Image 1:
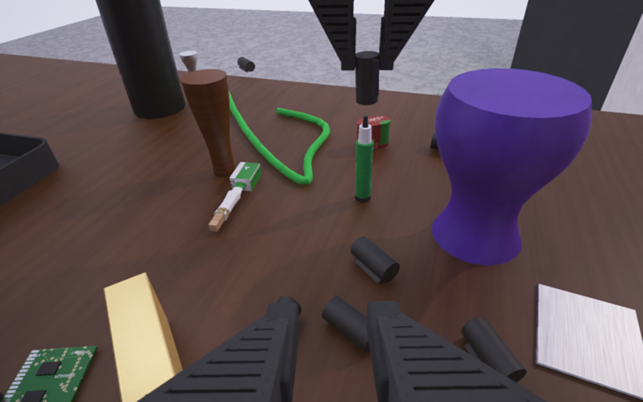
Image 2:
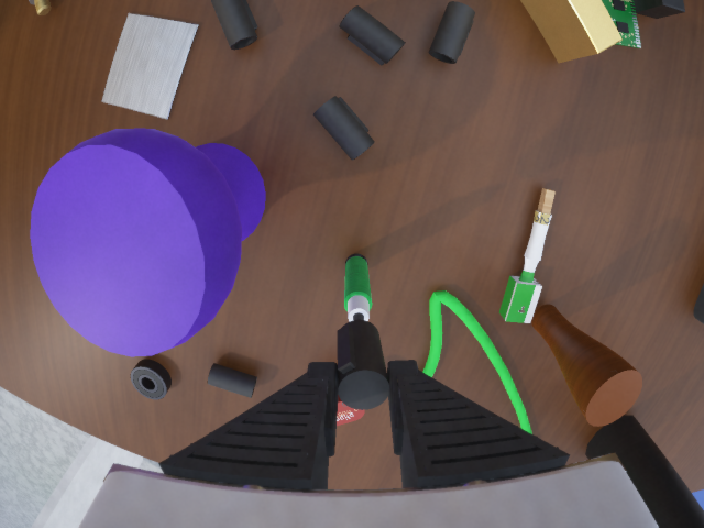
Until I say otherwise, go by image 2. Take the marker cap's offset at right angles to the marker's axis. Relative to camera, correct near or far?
Far
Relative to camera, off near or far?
Near
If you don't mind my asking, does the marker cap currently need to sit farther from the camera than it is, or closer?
farther
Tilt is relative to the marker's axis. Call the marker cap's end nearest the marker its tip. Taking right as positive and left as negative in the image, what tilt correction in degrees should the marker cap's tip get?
2°
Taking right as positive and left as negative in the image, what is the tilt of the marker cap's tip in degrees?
-2°
